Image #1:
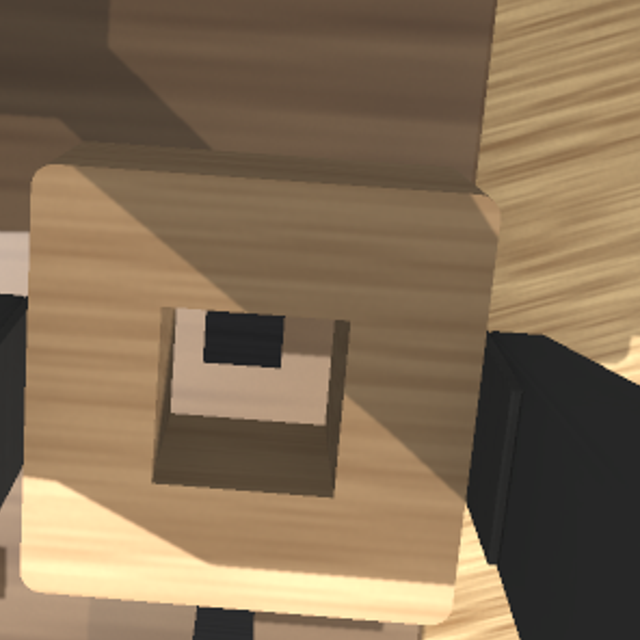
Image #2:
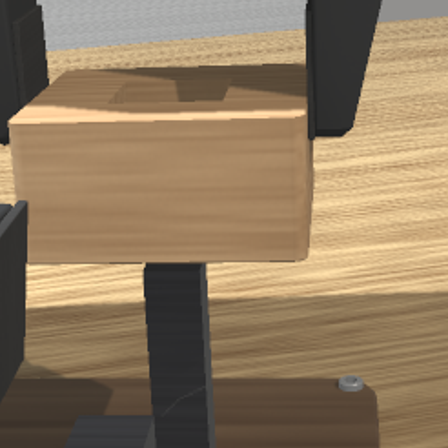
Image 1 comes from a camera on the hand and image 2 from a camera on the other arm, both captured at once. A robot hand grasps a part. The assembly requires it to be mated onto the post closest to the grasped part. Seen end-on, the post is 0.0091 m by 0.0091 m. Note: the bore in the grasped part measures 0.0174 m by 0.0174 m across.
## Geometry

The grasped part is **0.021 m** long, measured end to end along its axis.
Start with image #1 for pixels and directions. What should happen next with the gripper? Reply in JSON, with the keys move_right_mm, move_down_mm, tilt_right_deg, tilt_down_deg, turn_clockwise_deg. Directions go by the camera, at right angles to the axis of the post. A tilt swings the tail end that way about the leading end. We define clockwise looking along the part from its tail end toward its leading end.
{"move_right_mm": -1.2, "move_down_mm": -0.1, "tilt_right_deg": 0, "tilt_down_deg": 0, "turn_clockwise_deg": 0}
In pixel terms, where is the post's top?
[244, 327]
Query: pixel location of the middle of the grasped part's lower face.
[253, 344]
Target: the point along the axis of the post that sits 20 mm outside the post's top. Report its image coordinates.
[238, 378]
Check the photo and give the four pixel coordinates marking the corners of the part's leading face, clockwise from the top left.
[70, 139], [466, 167], [423, 536], [57, 506]
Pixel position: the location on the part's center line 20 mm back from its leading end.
[249, 400]
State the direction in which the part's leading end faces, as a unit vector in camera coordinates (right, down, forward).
[0.05, -0.24, 0.97]
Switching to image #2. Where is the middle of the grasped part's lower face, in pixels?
[179, 220]
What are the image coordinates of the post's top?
[174, 261]
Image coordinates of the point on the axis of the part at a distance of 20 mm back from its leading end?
[172, 97]
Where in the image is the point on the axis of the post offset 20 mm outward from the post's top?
[167, 141]
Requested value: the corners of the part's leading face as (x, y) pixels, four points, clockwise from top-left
[76, 187], [314, 183], [308, 262], [18, 265]
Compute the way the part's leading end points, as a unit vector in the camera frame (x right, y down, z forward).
[0.05, 0.95, 0.30]
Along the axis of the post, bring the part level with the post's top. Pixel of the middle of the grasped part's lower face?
[181, 261]
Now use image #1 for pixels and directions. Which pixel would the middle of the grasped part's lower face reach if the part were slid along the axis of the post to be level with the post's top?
[254, 328]
